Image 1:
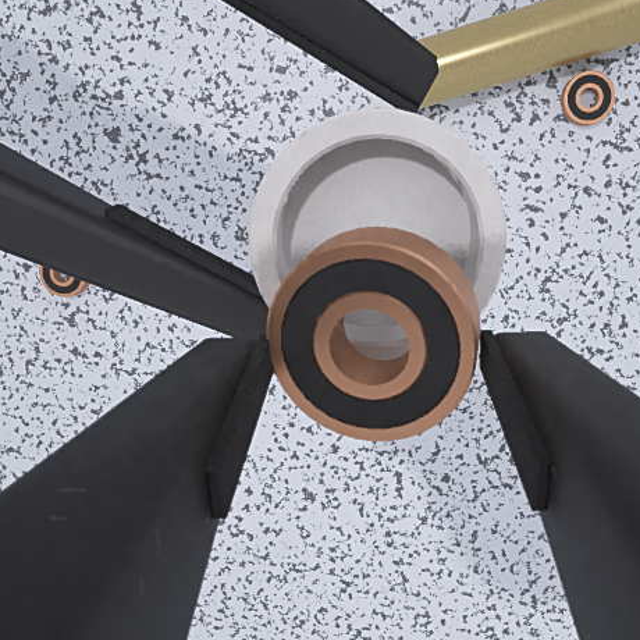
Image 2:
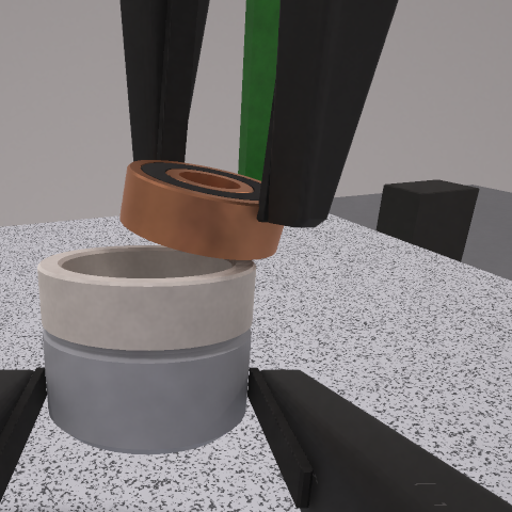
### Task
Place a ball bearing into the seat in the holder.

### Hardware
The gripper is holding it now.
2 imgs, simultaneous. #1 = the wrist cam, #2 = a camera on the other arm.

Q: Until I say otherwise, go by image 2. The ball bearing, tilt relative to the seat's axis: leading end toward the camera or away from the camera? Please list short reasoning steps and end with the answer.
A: If it were straight, the ball bearing would be seen about 83° from end-on
It's seen about 76° from end-on
Its tail end leans 83 - 76 = 7° toward the camera, so its leading end points away from the camera
So: Away

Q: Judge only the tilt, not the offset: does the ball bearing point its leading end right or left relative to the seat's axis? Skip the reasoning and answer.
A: Left

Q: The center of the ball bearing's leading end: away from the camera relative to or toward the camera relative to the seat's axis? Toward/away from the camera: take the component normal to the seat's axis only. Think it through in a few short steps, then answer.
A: Leading end at x=198, y=231, seat at x=146, y=260
Gap along the axis ≈ 3.5 mm
Pushed straight in, it lands at x=197, y=255
Its miss has a component of 5.5 px away from the camera
Scale that way ≈ 1.14 px/mm
Offset = 5.5 / 1.14 = 4.8 mm
So: Away
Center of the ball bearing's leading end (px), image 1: x=380, y=325
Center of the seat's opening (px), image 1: x=378, y=245
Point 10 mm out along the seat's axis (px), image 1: x=382, y=260
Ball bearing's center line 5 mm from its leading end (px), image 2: x=206, y=197
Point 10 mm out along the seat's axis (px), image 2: x=146, y=186
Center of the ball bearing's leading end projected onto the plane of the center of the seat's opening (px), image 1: x=379, y=317
